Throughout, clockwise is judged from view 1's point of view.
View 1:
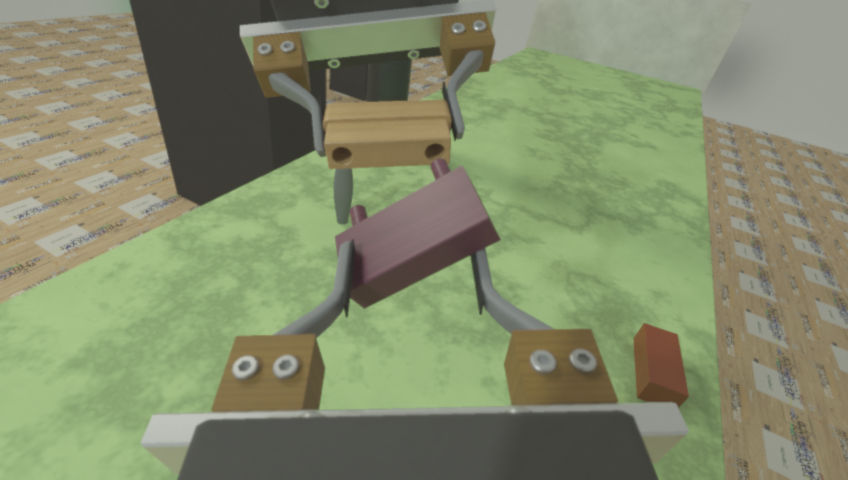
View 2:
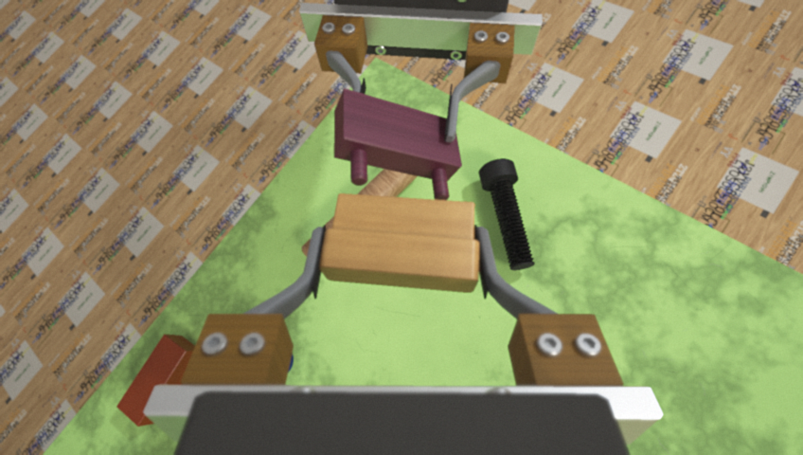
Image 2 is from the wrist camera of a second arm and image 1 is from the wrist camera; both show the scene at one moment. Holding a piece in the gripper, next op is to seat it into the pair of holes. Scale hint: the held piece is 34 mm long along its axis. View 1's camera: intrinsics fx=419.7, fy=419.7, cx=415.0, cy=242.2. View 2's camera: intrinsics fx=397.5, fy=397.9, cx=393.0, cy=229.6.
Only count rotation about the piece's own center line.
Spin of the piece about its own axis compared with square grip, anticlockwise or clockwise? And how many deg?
anticlockwise, 27°

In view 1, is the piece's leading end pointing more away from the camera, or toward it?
away

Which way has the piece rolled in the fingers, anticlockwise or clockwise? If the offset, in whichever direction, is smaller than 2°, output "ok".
anticlockwise
